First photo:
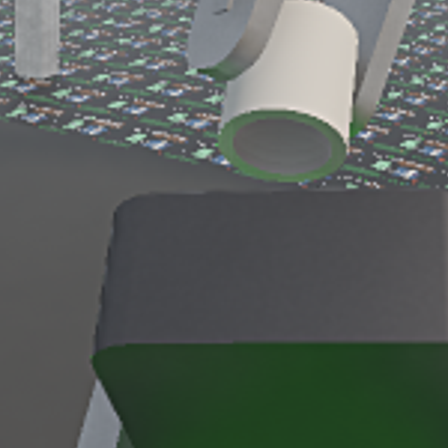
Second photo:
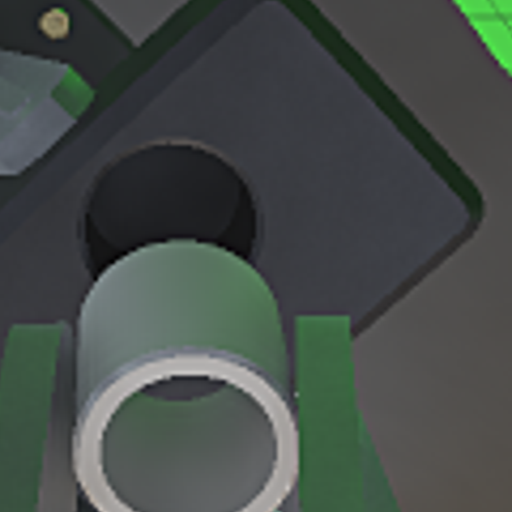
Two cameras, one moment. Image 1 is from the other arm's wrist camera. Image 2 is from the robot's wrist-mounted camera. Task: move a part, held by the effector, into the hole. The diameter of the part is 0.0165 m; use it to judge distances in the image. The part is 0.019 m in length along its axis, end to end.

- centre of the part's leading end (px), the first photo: (282, 147)
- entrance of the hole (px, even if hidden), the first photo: (268, 324)
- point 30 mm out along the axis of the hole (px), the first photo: (281, 128)
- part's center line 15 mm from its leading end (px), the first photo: (294, 56)
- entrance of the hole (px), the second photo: (171, 229)
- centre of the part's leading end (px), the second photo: (179, 333)
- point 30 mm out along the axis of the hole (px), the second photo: (194, 336)
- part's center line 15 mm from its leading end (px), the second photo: (186, 426)
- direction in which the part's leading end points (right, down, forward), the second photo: [-0.10, -0.53, 0.84]
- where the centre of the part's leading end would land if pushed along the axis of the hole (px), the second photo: (162, 243)
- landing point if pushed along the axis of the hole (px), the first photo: (271, 317)
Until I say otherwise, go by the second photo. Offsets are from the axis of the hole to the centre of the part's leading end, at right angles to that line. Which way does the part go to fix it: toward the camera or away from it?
Toward the camera, 1 mm.
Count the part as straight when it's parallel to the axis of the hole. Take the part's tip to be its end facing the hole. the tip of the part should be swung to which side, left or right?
left
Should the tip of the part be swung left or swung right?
It should be swung left.
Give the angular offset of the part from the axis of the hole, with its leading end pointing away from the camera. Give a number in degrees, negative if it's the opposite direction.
-6
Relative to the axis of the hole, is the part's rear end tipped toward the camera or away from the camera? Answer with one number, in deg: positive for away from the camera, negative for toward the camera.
6
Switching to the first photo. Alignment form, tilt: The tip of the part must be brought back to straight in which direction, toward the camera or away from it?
The tip must be brought back 6° toward the camera.
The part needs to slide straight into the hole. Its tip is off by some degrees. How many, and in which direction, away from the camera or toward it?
6 degrees, away from the camera.
